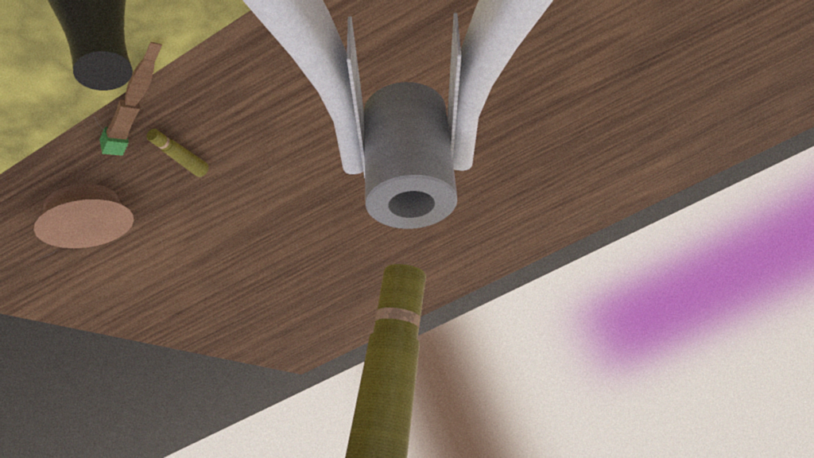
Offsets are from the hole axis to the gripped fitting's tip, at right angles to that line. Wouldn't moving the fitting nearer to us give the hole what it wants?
Yes

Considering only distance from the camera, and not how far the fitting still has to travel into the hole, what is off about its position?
It is too far from the camera

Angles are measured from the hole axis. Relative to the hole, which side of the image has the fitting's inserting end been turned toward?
Right

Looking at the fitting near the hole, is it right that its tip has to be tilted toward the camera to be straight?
No

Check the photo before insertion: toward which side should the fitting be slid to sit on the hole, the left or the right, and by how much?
The right, 2.1 mm

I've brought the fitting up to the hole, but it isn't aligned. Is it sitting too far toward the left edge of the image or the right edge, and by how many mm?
The left edge, 2.1 mm
